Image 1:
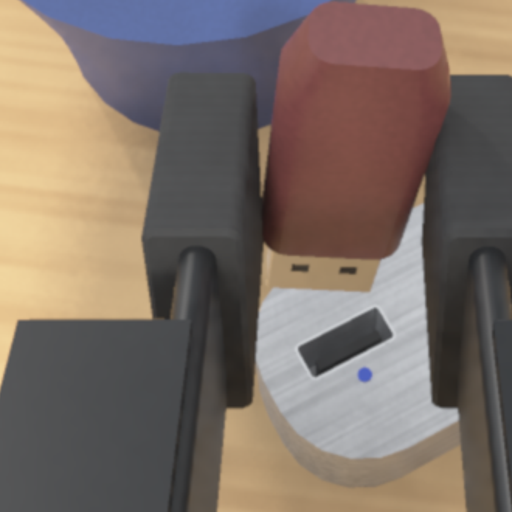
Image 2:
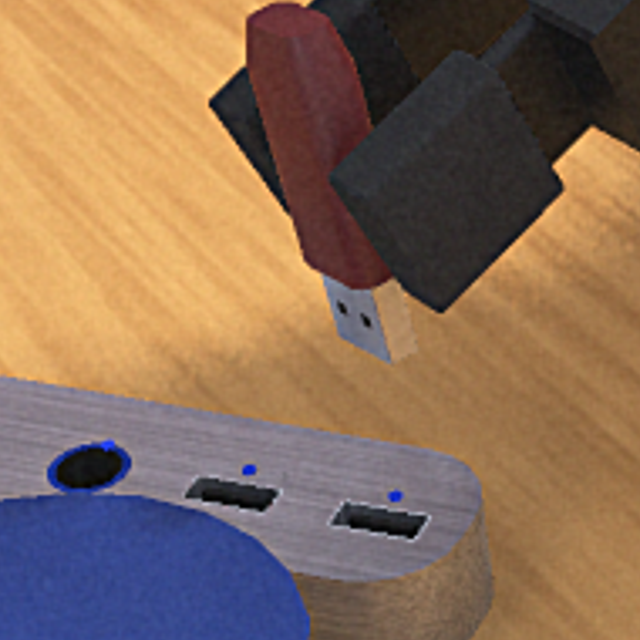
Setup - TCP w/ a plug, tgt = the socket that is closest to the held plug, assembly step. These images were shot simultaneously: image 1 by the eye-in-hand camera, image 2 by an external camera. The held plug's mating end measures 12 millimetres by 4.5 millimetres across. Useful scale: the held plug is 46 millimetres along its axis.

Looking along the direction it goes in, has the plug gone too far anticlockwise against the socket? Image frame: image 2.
No
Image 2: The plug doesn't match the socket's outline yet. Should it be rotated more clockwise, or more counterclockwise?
It should be rotated more counterclockwise.
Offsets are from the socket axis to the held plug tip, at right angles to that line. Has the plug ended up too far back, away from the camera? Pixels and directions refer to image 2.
No
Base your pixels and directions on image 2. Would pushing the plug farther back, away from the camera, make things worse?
No
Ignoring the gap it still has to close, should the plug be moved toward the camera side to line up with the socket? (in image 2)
No
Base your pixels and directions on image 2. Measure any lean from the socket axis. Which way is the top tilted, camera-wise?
Away from the camera.
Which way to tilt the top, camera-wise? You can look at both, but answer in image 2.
Toward the camera.
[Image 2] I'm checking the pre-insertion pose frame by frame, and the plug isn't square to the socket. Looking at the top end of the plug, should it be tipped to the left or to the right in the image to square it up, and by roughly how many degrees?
To the right, about 6°
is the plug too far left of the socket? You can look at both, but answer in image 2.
no
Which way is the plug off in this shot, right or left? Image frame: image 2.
It's off to the right.
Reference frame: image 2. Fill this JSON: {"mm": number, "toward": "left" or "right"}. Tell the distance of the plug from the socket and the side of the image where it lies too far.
{"mm": 4, "toward": "right"}
